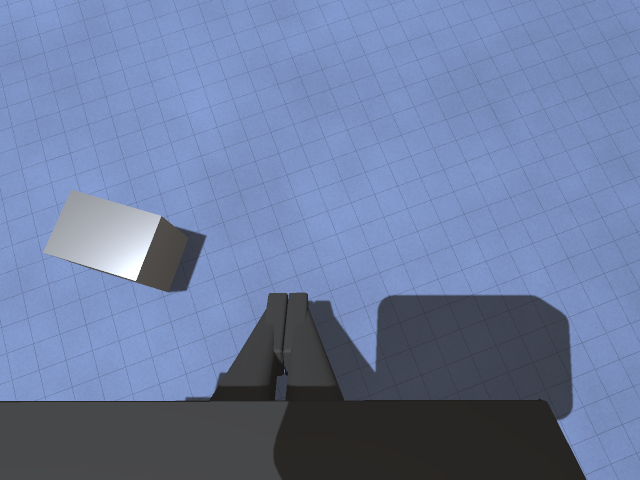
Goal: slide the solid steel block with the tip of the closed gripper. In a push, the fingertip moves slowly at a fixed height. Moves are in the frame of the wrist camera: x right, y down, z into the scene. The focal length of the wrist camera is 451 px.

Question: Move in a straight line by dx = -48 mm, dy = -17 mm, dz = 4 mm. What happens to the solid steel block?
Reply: It slides along with almost no turn.

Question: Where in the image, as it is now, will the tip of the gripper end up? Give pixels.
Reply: (133, 246)

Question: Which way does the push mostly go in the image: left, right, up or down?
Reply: left

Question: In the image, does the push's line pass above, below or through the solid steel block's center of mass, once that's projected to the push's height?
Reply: Through it

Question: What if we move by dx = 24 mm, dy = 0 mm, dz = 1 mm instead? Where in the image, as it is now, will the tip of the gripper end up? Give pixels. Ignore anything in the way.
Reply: (369, 303)

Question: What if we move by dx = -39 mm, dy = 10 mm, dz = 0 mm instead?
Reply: (157, 337)

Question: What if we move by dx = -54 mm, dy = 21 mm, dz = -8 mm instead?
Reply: (93, 382)
